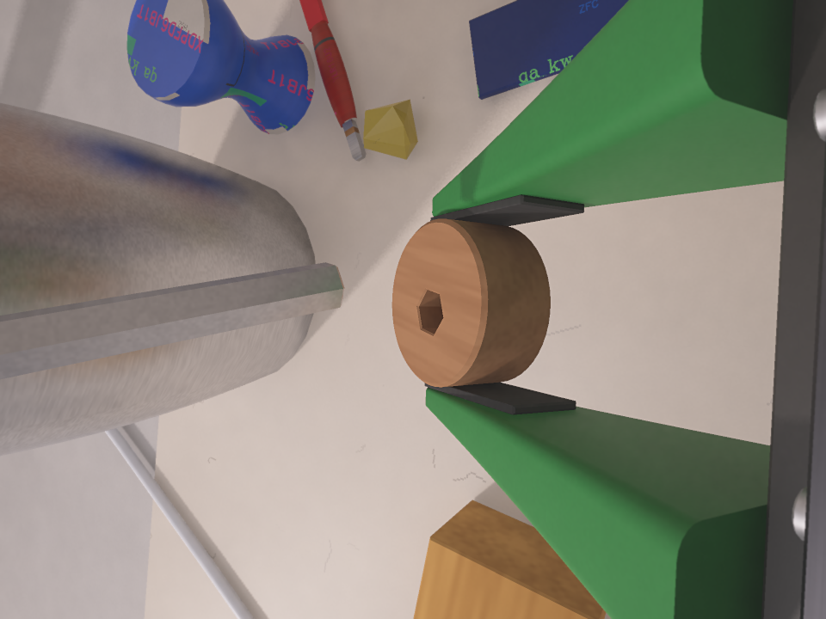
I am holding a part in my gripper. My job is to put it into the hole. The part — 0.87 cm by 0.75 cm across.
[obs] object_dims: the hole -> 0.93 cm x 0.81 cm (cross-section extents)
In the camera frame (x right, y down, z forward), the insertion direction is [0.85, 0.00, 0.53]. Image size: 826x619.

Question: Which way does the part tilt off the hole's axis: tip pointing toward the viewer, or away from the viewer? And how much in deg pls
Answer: Toward, 1°

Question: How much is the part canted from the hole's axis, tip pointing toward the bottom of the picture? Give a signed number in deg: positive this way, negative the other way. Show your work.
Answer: Tip at (335, 284)
30 mm back along its center line: (152, 318)
If it were straight, that would be at (147, 278)
The difference has a component of 40.5 px toward the bottom of the picture
At about 6.7 px/mm, that's 40.5 / 6.7 = 6.0 mm
Its tail end leans asin(6.0 / 30) = 12° that way, so its tip points toward the top of the picture
Final answer: -12

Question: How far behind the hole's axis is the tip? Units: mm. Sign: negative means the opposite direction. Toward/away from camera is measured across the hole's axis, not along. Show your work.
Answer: Tip at (335, 284), hole at (429, 311)
Gap along the axis ≈ 20.9 mm
Pushed straight in, it lands at (433, 287)
Its miss has a component of 3.6 px toward the viewer
Scale that way ≈ 2.76 px/mm
Offset = 3.6 / 2.76 = 1.3 mm
Final answer: -1.3

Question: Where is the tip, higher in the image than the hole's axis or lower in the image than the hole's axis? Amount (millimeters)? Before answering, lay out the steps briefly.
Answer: Tip at (335, 284), hole at (429, 311)
Gap along the axis ≈ 20.9 mm
Pushed straight in, it lands at (433, 287)
Its miss has a component of 24.3 px toward the top of the picture
Scale that way ≈ 5.01 px/mm
Offset = 24.3 / 5.01 = 4.9 mm
Final answer: Higher, 4.9 mm
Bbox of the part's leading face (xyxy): [327, 265, 344, 303]
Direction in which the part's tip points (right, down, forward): [0.84, -0.20, 0.50]
